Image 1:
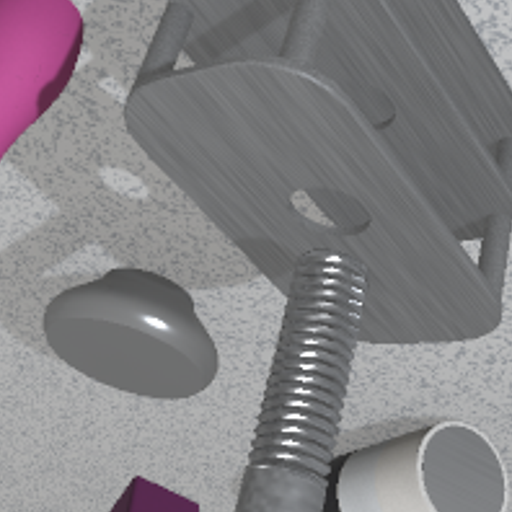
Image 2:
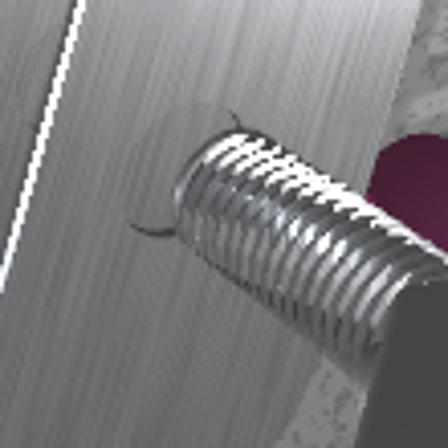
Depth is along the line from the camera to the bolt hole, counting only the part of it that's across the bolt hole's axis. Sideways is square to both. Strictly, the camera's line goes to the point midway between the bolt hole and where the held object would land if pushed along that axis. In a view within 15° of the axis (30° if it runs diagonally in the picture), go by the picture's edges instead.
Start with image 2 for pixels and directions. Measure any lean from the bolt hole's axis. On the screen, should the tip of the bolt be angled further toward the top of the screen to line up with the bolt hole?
Yes
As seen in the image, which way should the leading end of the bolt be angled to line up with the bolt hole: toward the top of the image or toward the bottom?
top
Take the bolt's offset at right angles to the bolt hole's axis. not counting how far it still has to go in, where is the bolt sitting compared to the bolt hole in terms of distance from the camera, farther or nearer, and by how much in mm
nearer, 2.8 mm
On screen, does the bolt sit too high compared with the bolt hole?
Yes
